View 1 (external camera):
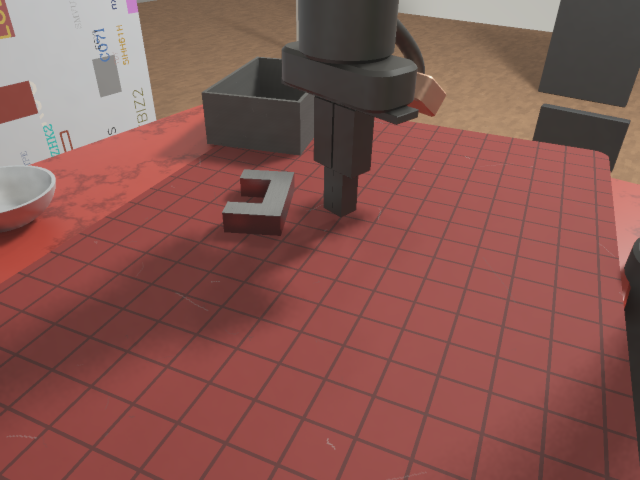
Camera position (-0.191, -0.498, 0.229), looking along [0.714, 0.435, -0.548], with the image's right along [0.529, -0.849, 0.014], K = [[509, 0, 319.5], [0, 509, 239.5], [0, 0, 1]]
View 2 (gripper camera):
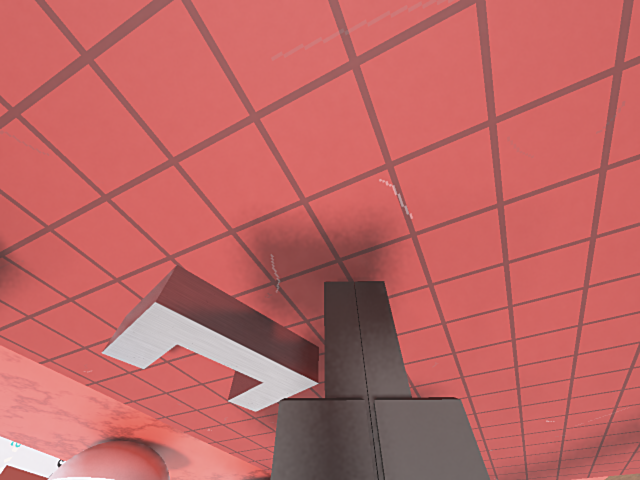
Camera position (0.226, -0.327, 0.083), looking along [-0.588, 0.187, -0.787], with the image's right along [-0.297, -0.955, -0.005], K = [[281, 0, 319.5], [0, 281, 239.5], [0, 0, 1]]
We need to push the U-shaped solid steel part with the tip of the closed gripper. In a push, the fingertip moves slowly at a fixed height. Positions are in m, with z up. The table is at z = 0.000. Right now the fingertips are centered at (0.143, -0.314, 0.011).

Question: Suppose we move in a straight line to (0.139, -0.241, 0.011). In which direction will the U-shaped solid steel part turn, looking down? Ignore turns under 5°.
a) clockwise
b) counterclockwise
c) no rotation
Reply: b

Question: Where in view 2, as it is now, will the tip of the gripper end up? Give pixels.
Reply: (192, 333)

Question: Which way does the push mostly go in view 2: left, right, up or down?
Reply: left

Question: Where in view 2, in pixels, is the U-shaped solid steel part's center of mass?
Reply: (228, 345)
